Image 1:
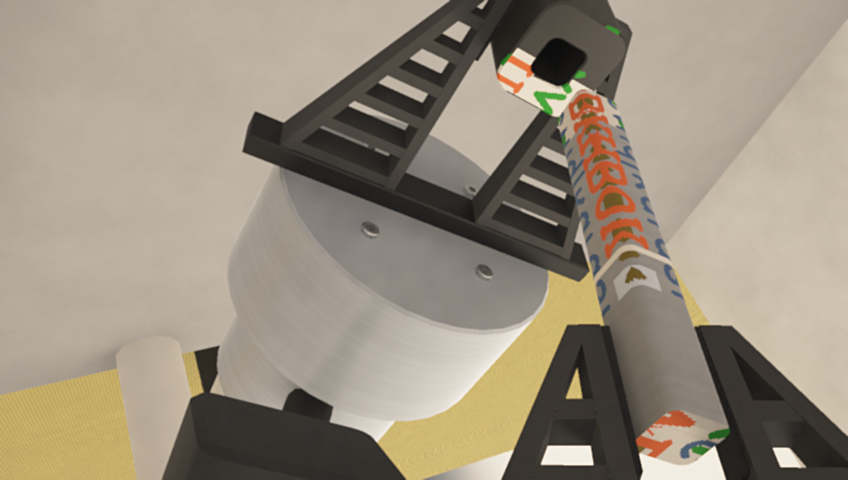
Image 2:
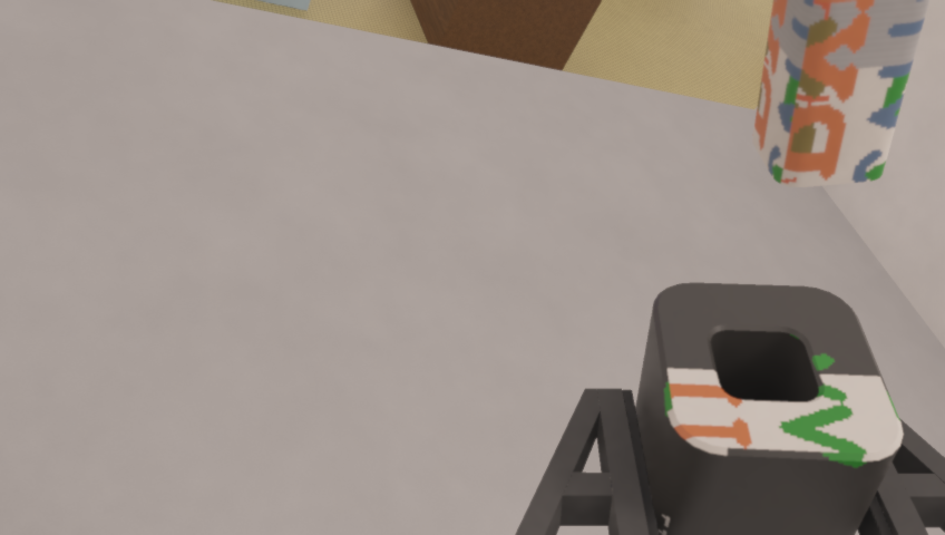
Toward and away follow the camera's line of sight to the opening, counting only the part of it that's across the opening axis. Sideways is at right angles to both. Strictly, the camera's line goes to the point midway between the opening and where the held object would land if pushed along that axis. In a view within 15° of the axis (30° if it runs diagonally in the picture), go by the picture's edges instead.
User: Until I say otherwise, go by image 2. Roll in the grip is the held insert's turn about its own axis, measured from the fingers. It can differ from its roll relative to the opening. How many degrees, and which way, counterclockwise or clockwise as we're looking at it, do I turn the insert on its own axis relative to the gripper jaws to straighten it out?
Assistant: 26 degrees counterclockwise
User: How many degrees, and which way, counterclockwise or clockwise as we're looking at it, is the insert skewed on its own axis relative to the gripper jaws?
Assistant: 26 degrees clockwise
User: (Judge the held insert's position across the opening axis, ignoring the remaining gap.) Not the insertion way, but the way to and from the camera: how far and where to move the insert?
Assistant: 2.7 mm closer to the camera
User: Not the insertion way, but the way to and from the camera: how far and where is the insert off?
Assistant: 2.7 mm too far from the camera
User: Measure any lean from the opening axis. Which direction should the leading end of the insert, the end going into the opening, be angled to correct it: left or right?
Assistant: left
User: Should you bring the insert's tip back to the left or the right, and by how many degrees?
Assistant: The left, 4°
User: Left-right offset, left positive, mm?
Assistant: 1.0 mm
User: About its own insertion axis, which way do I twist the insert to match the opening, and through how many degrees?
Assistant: Clockwise, through 6 degrees.
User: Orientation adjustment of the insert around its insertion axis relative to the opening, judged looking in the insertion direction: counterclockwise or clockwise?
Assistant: clockwise
